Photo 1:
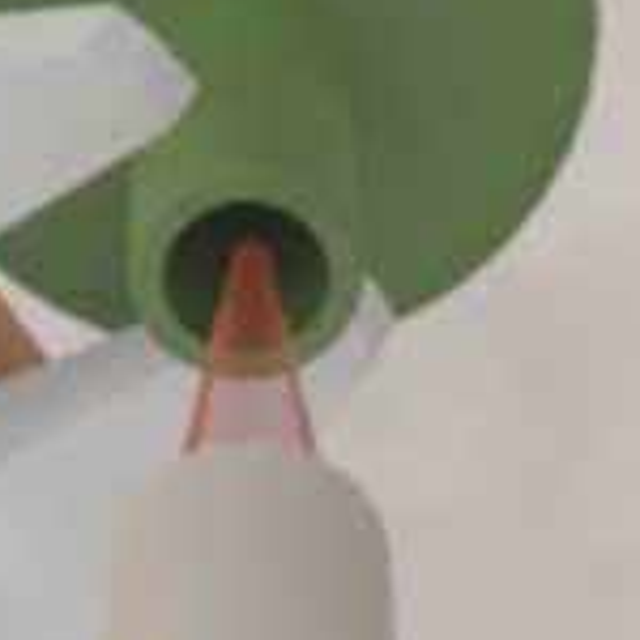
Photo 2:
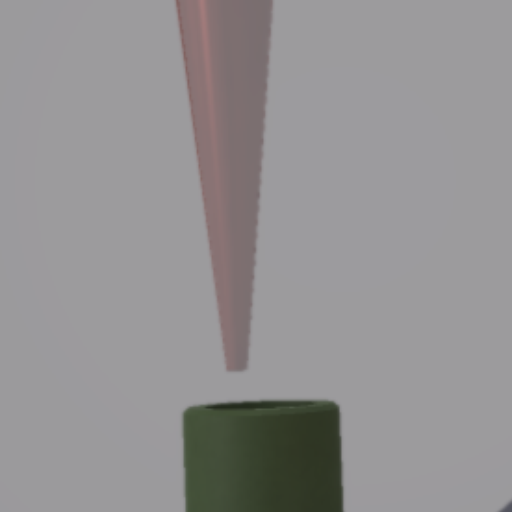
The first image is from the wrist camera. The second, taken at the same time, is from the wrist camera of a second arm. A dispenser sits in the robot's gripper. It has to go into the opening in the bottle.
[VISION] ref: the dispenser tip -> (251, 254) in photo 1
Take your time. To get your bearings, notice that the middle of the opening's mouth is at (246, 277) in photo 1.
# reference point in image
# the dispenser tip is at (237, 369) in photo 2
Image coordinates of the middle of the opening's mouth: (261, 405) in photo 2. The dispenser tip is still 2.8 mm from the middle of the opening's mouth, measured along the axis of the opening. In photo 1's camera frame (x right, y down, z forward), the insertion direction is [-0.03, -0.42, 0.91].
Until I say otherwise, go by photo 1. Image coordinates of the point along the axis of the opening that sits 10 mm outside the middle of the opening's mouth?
(248, 357)

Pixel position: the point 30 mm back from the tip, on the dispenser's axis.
(250, 524)

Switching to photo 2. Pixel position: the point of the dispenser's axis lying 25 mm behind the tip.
(226, 67)

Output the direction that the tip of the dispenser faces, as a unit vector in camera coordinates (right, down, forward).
[0.04, 1.00, -0.05]

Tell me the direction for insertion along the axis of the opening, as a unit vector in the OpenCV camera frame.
[0.04, 1.00, -0.07]

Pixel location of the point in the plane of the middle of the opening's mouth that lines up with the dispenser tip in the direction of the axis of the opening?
(238, 404)

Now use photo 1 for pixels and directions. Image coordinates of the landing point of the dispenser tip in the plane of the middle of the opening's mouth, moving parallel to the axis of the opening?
(250, 233)

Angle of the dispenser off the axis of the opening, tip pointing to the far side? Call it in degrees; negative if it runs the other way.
-0.5

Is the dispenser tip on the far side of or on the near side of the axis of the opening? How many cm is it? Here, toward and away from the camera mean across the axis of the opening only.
near side, 0.26 cm

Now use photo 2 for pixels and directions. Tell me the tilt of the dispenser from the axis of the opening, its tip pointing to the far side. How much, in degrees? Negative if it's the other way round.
0.9
